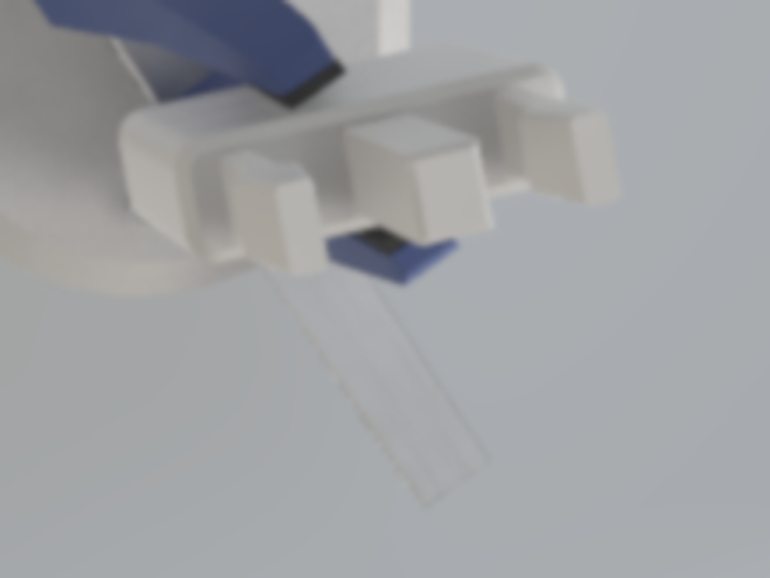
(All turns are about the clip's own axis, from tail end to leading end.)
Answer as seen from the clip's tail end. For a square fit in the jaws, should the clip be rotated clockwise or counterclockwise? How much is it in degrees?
clockwise, 23°
